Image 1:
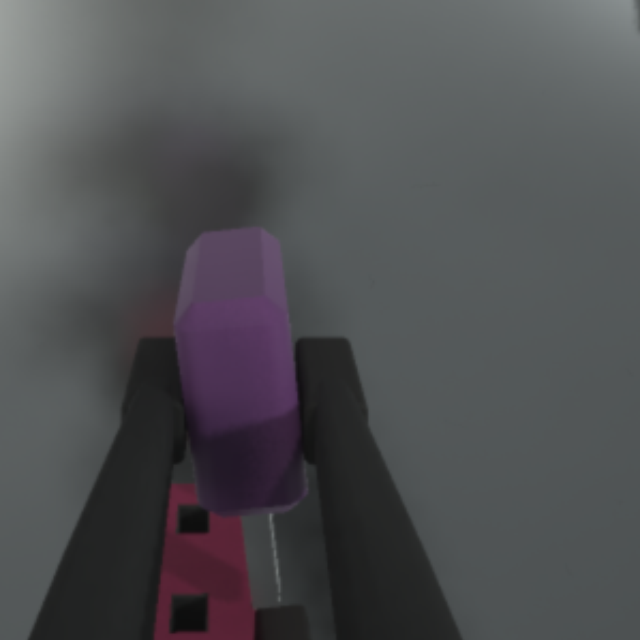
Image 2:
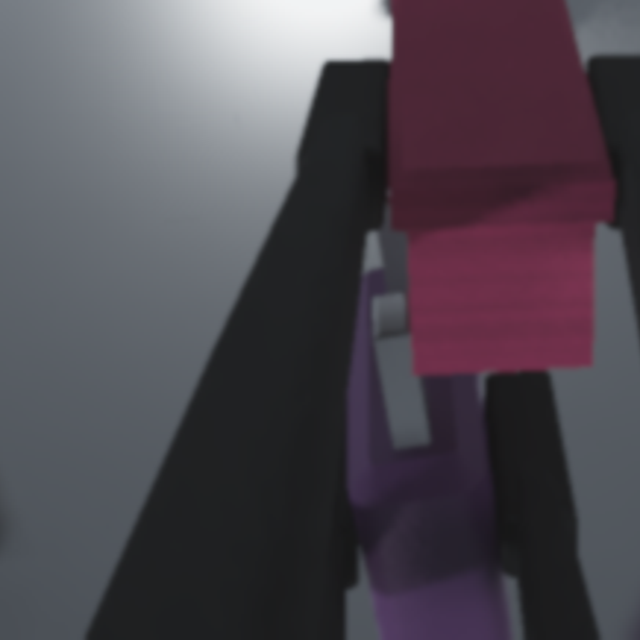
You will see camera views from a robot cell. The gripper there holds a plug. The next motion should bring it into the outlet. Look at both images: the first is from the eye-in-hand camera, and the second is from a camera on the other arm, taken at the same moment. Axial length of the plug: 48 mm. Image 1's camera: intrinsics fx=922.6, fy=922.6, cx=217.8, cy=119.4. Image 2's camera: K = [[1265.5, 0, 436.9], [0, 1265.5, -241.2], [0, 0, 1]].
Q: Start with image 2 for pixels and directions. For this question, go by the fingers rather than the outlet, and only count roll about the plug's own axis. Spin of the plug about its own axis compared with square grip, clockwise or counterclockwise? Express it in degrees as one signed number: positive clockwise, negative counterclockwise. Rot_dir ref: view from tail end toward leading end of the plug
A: 0
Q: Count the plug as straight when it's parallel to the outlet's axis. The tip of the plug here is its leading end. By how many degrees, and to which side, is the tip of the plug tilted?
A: 6° to the left
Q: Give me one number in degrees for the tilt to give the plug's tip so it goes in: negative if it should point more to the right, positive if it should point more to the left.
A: -6°
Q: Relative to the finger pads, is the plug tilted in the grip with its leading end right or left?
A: left
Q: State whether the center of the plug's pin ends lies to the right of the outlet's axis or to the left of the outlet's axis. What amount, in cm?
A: left, 1.16 cm
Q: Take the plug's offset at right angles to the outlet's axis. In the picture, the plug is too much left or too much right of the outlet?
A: Too much left
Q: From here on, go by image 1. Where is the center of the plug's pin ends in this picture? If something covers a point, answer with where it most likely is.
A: (264, 547)
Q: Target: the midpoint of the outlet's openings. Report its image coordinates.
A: (191, 562)
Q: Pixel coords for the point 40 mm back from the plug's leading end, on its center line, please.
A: (235, 309)
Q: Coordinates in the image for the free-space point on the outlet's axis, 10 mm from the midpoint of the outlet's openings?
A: (190, 505)
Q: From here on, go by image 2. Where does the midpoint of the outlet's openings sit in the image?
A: (488, 231)
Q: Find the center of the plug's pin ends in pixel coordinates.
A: (388, 243)
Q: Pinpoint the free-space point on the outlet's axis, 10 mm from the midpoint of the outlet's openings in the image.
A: (489, 302)
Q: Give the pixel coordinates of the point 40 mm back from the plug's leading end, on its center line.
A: (435, 501)
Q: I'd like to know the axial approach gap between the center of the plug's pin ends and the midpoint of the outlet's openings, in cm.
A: 0.18 cm
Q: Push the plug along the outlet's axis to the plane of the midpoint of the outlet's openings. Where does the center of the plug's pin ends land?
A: (388, 230)
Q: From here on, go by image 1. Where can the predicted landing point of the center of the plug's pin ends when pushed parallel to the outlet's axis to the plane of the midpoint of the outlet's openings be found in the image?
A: (264, 557)
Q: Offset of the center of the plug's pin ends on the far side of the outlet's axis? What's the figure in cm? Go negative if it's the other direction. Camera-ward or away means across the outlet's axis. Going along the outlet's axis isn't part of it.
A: +0.10
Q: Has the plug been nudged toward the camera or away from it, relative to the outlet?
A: Away from it
